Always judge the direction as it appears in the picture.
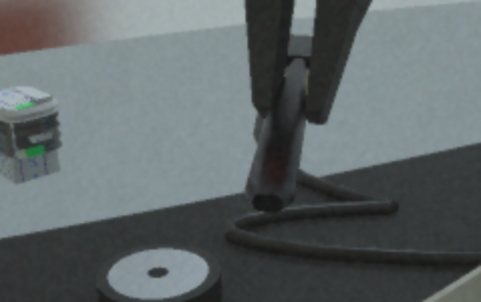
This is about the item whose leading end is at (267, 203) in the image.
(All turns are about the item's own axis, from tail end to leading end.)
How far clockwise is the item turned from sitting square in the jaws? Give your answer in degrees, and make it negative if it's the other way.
0

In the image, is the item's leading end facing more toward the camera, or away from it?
Toward
